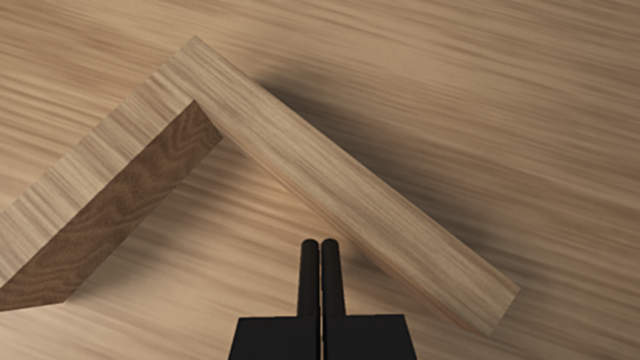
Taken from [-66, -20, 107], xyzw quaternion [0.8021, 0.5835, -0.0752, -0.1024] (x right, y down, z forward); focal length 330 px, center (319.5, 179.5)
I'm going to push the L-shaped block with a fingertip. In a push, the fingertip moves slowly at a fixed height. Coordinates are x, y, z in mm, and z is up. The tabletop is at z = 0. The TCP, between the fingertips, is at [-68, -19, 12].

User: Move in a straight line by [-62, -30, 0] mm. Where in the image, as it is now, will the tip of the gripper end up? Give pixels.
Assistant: [170, 98]

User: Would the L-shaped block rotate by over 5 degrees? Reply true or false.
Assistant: false

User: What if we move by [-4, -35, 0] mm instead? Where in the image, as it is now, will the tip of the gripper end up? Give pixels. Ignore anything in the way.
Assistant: [194, 283]

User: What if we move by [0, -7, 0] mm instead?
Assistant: [297, 266]

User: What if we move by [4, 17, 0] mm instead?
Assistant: [380, 252]
